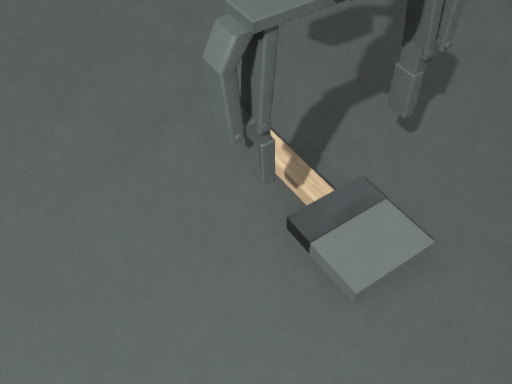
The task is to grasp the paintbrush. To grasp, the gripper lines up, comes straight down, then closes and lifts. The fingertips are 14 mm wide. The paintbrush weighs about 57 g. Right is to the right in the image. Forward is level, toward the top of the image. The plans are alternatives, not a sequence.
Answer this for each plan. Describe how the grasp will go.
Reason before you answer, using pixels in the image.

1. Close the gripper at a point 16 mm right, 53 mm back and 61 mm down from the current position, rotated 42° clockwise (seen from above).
Open fingertips: [286, 257] and [441, 277]
Their height above the table: 7 mm
Way in: clear.
The fingers overlap it by 5 mm from their tips.
They meet a corner or a slope.
That's too steep for friction to hold.
Answer: It slips out as the fingers close.

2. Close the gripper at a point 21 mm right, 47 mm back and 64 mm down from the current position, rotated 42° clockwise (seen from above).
Open fingertips: [292, 253] and [445, 272]
Their height above the table: 3 mm
Way in: clear.
The fingers overlap it by 10 mm from their tips.
They meet a corner or a slope.
That's too steep for friction to hold.
Answer: It slips out as the fingers close.
